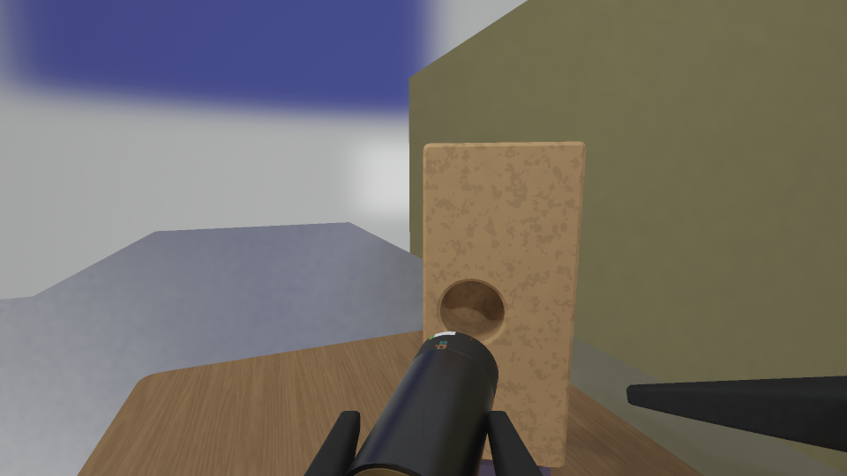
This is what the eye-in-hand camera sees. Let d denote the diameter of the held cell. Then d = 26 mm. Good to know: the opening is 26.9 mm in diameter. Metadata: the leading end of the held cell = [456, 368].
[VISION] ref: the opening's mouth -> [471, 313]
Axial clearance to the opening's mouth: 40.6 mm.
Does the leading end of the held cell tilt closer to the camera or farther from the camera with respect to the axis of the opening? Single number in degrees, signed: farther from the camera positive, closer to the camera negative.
-7
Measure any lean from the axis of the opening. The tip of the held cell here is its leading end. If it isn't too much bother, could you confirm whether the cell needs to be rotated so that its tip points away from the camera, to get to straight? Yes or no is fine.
Yes
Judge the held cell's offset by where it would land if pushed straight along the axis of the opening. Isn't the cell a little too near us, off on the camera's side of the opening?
No
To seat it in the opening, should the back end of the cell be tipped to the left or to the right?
right
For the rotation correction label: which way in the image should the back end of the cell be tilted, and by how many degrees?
Right, 8°
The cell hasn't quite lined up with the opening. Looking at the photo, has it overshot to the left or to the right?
It has overshot to the left.
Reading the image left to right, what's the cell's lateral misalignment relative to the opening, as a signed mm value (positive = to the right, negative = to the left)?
-2.7 mm
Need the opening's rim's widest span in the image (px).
65 px
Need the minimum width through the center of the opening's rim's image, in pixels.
61 px
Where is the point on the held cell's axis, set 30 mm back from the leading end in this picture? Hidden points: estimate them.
[428, 441]
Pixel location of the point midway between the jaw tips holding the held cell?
[423, 419]
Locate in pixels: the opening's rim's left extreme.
[439, 308]
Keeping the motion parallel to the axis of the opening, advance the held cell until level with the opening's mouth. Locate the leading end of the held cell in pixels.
[464, 320]
